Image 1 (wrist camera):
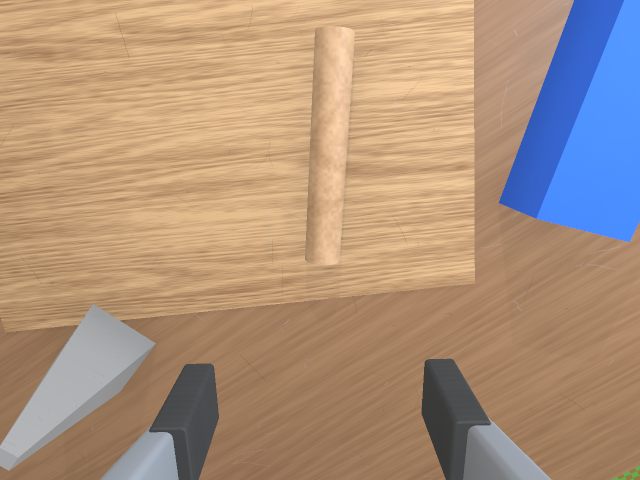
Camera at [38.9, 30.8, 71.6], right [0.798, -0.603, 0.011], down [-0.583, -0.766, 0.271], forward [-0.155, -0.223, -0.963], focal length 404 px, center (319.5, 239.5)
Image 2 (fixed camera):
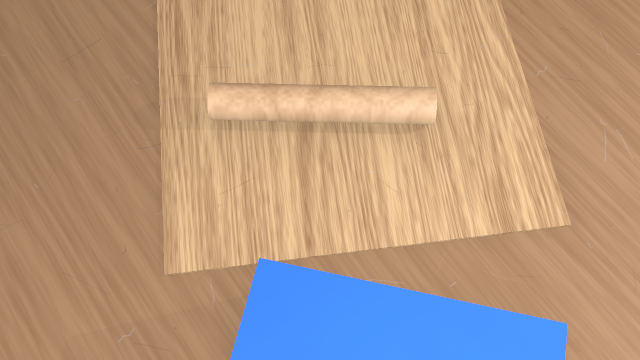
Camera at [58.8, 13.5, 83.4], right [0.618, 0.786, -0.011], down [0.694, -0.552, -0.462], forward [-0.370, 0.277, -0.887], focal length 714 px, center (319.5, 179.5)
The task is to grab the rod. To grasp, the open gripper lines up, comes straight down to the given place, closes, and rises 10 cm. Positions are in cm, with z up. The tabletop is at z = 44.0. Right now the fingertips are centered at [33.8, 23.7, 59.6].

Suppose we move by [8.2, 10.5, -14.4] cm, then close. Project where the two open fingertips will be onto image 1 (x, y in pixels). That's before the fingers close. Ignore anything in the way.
[261, 47] and [379, 45]

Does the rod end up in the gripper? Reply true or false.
true

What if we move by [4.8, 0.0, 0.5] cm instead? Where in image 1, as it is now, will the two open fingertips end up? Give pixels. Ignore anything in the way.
[328, 321] and [552, 317]

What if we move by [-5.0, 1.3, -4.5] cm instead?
[139, 367] and [292, 364]

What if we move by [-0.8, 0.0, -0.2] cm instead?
[200, 401] and [401, 397]

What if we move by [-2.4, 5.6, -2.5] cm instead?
[88, 284] and [273, 281]

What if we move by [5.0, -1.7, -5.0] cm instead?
[349, 289] and [505, 286]

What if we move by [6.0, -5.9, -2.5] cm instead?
[435, 375] and [606, 372]

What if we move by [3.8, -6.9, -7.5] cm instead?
[384, 354] and [513, 352]

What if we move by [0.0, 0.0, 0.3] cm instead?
[215, 396] and [424, 392]
